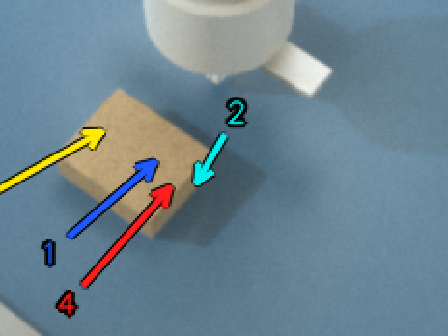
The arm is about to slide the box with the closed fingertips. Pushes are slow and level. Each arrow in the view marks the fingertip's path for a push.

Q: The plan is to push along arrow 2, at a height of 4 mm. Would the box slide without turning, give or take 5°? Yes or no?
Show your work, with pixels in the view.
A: The push goes from [223, 136] to [197, 182].
In the view, it goes mostly down.
The center of mass is at [134, 162]. Projected to the push's height, it's at [135, 168].
The push's line passes right of the center of mass.
Pushing down, right of the center of mass, turns it clockwise.
Answer: No
